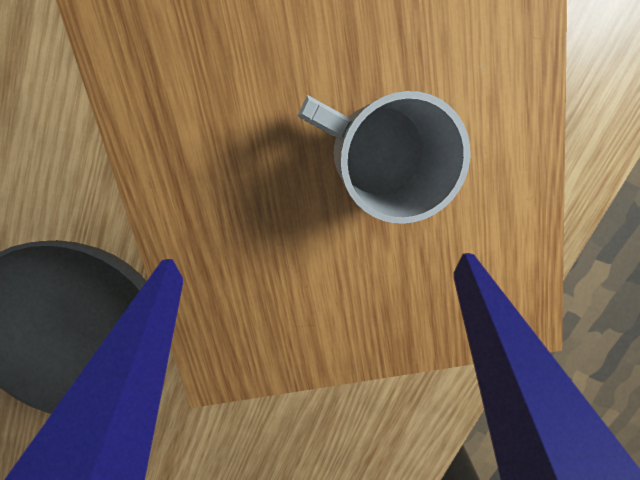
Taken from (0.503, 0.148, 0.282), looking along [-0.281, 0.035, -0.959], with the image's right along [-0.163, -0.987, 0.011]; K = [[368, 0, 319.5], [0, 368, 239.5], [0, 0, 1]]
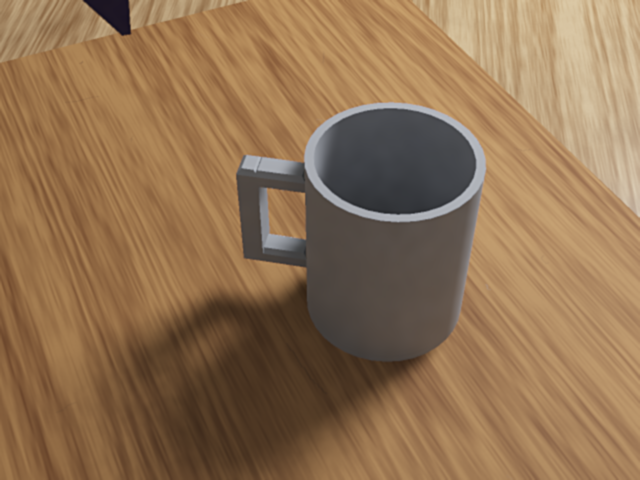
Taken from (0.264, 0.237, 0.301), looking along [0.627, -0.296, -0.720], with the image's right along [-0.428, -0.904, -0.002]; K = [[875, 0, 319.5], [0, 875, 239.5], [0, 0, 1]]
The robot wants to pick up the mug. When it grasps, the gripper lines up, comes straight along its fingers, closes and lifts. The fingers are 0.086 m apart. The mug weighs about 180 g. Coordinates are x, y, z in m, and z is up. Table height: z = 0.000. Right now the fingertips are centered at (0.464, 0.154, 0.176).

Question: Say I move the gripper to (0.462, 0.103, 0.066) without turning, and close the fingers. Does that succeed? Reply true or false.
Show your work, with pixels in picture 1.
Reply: Open fingertips: (328, 192) and (474, 189)
Their height above the table: 0.066 m
Way in: clear.
The fingers overlap it by 0.023 m from their tips.
Width at the pads: 0.060 m
Once gripped, the pads press on it about 30° from head-on.
Weight: about 180 g
Center of mass: (380, 150)
The pads can hold that.
Answer: true

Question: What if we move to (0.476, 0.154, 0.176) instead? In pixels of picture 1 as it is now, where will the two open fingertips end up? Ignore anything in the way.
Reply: (167, 233) and (455, 227)

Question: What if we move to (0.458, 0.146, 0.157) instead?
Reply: (220, 263) and (460, 258)
